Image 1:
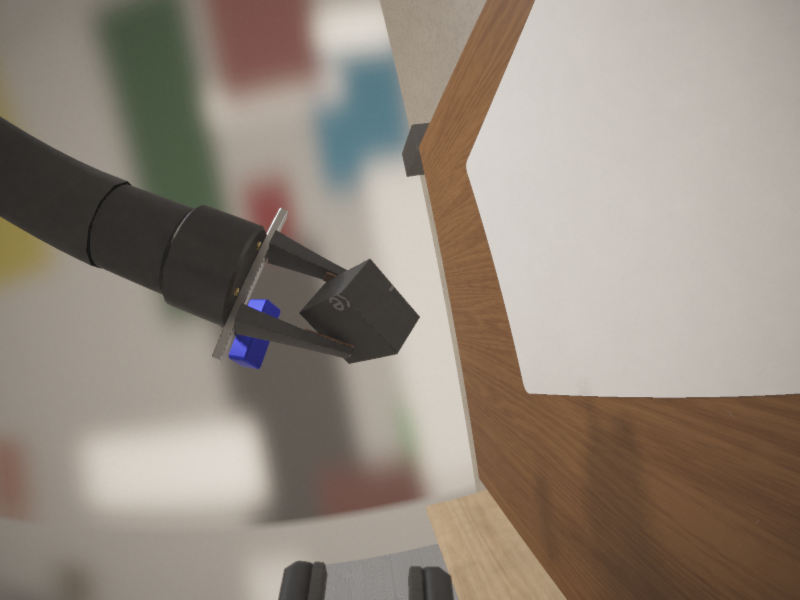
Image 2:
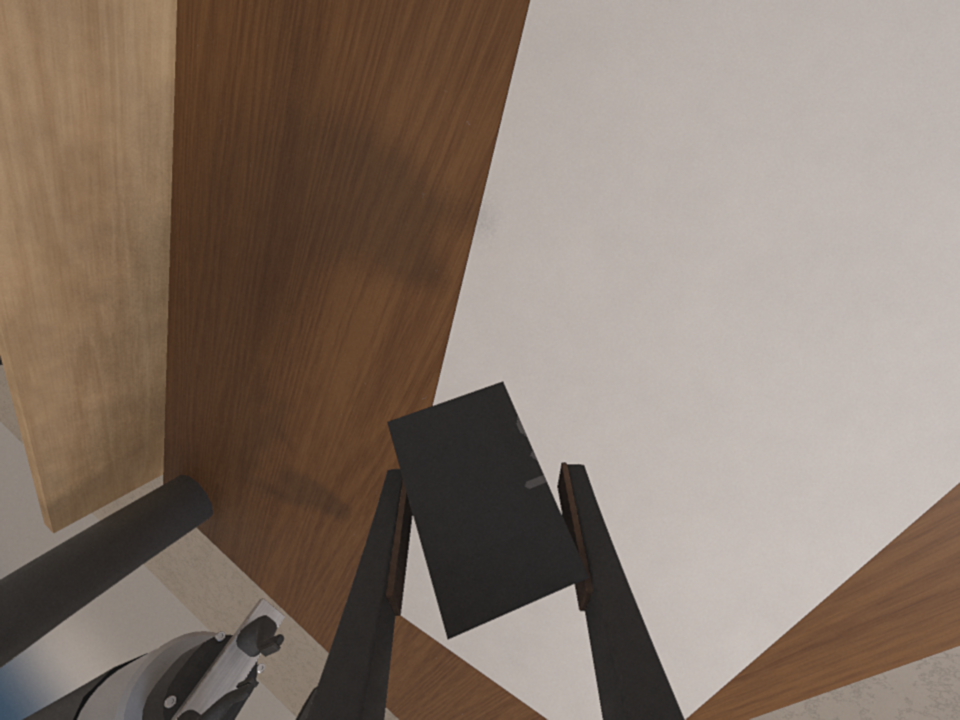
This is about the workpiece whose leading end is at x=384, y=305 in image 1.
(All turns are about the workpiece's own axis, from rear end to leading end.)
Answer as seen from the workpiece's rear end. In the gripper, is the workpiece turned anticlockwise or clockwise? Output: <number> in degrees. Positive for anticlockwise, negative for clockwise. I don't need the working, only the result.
19
